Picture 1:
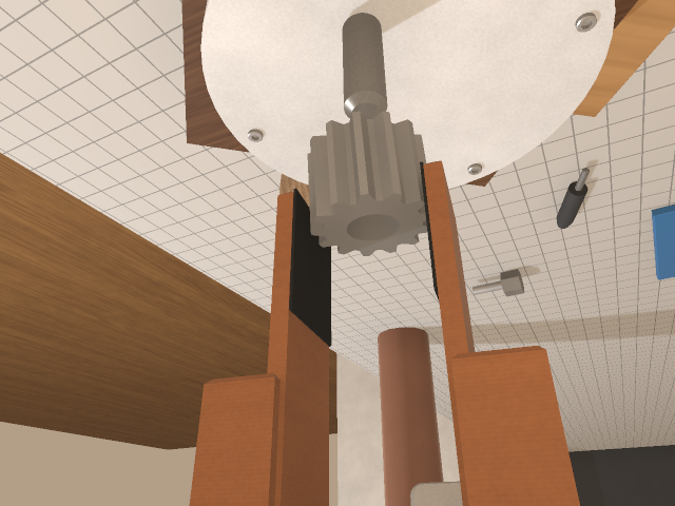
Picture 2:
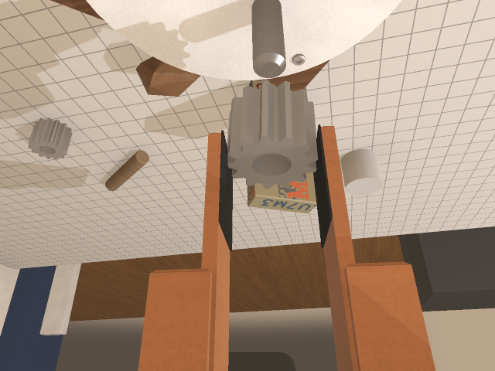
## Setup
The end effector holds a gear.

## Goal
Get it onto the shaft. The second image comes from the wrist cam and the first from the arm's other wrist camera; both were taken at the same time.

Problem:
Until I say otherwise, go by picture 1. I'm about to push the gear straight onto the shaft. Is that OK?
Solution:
No. Tilt the gear's rear end 3° left and 2° closer to the camera, pivoting on its leading end. Move the gear 1 mm right and 3 mm farther from the camera. Then slide it straight on.

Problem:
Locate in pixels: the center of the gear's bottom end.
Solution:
(364, 150)

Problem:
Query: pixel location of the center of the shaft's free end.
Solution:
(365, 113)

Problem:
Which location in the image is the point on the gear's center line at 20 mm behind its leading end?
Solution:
(372, 224)

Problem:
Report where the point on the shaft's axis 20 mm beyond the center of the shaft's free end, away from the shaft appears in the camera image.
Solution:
(368, 176)

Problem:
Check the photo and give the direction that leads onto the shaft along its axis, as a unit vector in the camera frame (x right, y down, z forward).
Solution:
[-0.01, -0.87, 0.48]

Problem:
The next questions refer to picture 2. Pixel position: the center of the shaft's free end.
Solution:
(269, 70)

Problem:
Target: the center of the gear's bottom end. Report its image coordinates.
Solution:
(271, 111)

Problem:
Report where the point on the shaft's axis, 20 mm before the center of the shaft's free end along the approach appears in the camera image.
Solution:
(272, 117)

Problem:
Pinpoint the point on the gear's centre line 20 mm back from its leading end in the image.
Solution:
(271, 162)

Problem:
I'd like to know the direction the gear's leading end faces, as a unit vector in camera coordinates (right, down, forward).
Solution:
[0.03, -0.85, 0.52]

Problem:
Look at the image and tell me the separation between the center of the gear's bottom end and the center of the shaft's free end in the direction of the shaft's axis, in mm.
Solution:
15 mm

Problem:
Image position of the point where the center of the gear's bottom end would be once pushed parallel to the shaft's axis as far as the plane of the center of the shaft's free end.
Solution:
(269, 77)

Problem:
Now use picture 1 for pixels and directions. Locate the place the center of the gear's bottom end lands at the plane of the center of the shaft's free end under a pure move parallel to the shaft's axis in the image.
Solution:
(362, 104)

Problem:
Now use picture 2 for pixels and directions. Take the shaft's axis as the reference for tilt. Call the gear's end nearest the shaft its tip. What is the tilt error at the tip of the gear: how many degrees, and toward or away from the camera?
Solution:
3° away from the camera

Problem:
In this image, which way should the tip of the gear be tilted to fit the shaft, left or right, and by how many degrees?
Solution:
Left, 2 degrees

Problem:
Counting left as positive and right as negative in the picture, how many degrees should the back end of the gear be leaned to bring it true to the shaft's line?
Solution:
-2°
